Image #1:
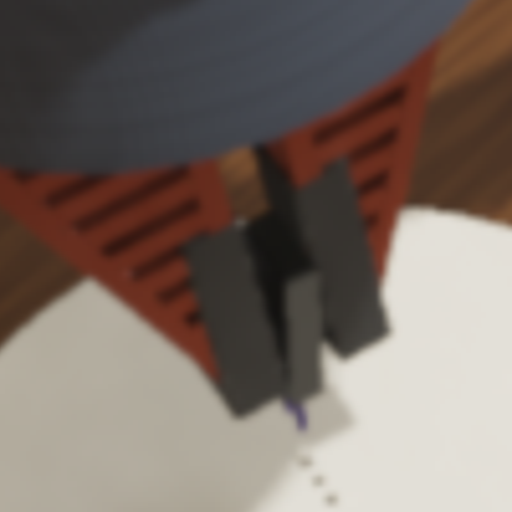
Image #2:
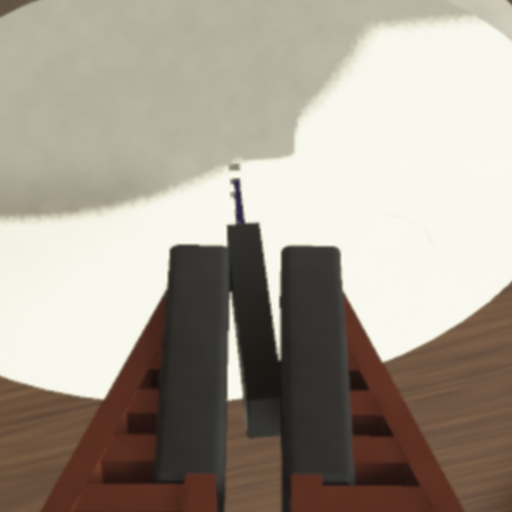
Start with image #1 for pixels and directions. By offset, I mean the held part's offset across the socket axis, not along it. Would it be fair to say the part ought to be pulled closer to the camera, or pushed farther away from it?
pulled
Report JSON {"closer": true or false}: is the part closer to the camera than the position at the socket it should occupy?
{"closer": false}
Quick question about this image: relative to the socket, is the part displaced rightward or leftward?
It's displaced leftward.
